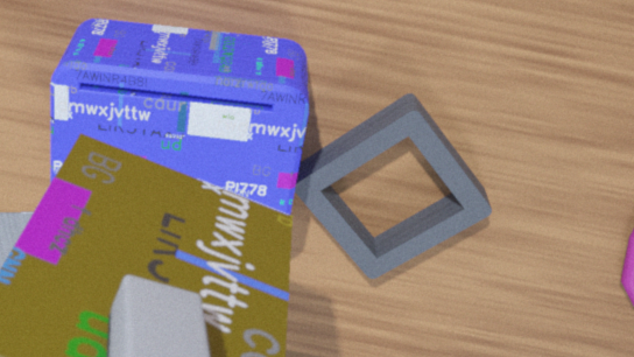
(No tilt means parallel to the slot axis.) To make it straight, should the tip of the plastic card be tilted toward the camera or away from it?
The tip should be tilted 4.4° toward the camera.
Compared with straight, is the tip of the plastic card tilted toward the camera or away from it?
The tip is tilted 4.4° away from the camera.
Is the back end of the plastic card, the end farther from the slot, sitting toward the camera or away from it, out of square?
Toward the camera
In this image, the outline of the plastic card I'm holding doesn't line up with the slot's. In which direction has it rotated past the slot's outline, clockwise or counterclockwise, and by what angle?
Clockwise, 15.0°.
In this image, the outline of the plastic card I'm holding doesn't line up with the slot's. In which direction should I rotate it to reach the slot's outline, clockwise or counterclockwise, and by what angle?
Counterclockwise, 15.0°.
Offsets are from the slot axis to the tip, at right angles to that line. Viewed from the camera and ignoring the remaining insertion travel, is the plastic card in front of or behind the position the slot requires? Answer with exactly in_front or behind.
in_front
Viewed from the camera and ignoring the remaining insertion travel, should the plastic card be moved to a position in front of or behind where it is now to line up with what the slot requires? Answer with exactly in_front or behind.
behind
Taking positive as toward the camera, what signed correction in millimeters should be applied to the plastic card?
-4.7 mm
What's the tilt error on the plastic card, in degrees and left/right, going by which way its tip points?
2.6° right
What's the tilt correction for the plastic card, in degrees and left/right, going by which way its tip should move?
2.6° left
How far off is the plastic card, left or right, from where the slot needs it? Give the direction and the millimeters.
7.1 mm right
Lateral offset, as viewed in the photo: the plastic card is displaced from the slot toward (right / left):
Right
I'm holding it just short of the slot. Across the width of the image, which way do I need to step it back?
To the left.
